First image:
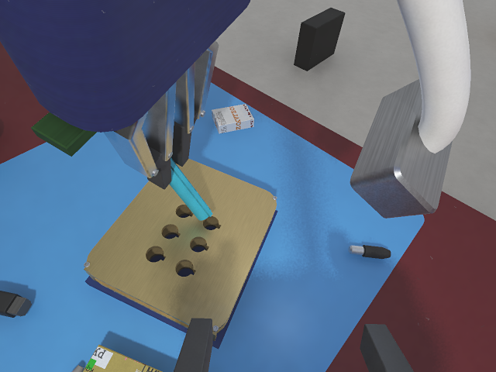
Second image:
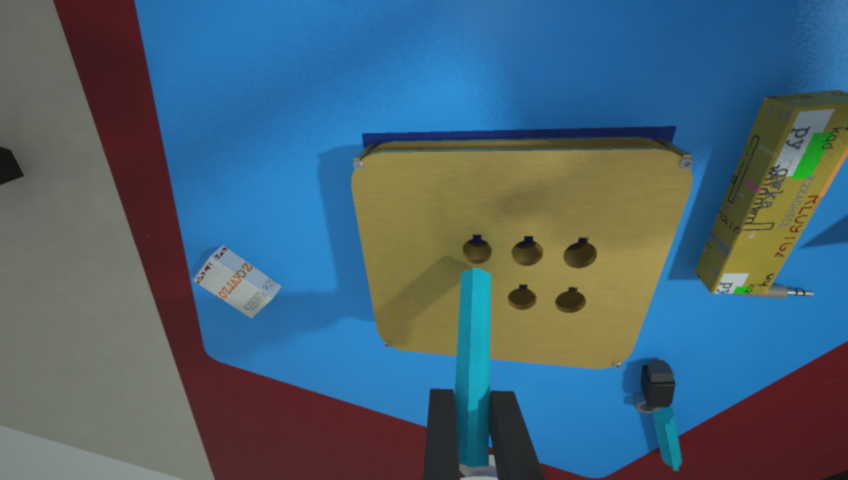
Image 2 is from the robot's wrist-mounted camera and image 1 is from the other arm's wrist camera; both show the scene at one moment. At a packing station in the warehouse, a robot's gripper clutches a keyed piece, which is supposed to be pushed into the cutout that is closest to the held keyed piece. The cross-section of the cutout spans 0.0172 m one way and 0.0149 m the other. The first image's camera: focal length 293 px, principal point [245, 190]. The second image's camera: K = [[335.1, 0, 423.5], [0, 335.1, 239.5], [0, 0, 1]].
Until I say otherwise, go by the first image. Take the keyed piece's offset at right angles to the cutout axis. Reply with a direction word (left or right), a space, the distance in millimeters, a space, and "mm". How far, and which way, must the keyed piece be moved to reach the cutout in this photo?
right 6.1 mm
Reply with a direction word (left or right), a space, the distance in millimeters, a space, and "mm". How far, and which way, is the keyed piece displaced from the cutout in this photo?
left 6.1 mm
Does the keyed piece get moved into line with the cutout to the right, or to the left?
right
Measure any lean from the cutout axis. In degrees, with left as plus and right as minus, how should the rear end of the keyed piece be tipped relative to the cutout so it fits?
-30°
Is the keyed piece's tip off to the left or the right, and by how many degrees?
The right, 30°
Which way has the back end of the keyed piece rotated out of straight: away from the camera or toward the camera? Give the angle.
Away from the camera, 16°
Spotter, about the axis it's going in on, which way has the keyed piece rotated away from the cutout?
Clockwise
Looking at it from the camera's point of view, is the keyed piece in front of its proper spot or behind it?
behind
